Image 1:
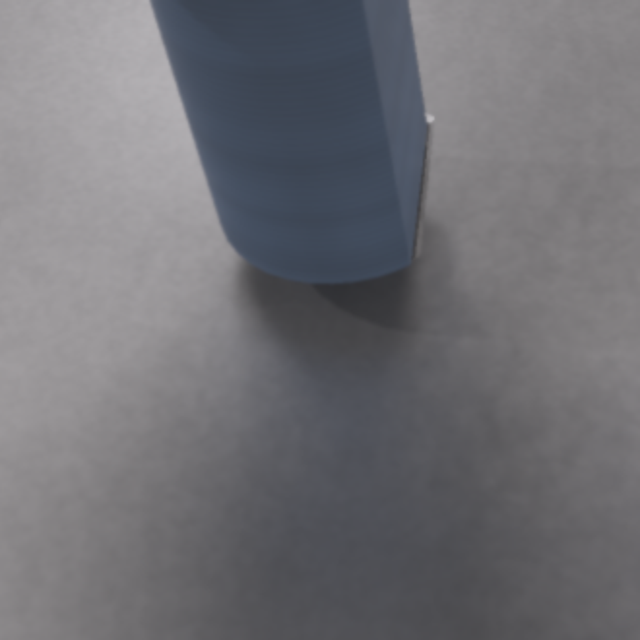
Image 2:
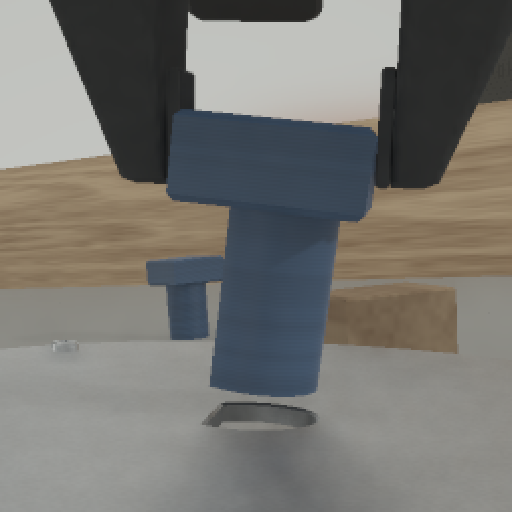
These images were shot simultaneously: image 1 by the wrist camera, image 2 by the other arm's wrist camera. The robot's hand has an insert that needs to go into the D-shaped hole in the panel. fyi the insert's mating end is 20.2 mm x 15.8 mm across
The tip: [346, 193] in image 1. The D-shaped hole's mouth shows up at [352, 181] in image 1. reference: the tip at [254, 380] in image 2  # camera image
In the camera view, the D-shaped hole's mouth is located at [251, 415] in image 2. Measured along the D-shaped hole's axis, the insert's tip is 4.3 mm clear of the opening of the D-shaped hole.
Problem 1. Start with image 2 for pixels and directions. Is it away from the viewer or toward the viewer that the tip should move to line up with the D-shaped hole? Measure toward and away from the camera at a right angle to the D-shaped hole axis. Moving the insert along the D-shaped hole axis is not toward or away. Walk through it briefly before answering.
Image 2: tip at [254, 380], D-shaped hole at [251, 415]
Image 1: tip at [346, 193], D-shaped hole at [352, 181]
Let g be the gap along the axis, d the offset away from image 2's camera, and s the offset to the right in image 2
s ≈ 0.3 mm
In image 2 it looks 5.5 mm out along the axis: 0.98 g + 0.21 d = 5.5
In image 1 it looks -0.9 mm out along the axis: 0.76 g - 0.65 d + 0.03 s = -0.9
Solving: g = 4.2 mm, d = 6.4 mm
So: Toward
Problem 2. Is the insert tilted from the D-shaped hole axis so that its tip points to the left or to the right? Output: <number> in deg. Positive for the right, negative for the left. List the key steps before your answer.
Tip at [254, 380]
30 mm back along its center line: [277, 188]
If it were straight, that would be at [261, 187]
The difference has a component of 16.4 px to the right
At about 6.57 px/mm, that's 16.4 / 6.57 = 2.5 mm
Its rear end leans asin(2.5 / 30) = 5° that way, so its tip points to the left
So: -5
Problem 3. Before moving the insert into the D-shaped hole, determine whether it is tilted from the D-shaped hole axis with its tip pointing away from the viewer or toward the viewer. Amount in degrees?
Away, 2°
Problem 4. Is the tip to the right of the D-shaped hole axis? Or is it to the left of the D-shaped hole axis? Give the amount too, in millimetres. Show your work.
Tip at [254, 380], D-shaped hole at [251, 415]
Gap along the axis ≈ 4.3 mm
Pushed straight in, it lands at [253, 407]
Its miss has a component of 1.8 px to the right
Scale that way ≈ 6.34 px/mm
Offset = 1.8 / 6.34 = 0.3 mm
So: Right, 0.3 mm
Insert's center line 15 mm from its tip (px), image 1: [309, 21]
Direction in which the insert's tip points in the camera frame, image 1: [0.07, 0.57, 0.82]
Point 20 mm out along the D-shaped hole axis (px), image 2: [255, 285]
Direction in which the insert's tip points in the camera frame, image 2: [-0.10, 0.95, 0.28]
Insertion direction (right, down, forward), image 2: [-0.02, 0.97, 0.25]
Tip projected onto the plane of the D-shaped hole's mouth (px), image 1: [351, 234]
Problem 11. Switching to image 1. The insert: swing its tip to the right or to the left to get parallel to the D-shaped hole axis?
Left
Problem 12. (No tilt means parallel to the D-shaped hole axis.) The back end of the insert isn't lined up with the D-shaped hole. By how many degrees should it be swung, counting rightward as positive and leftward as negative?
+5°
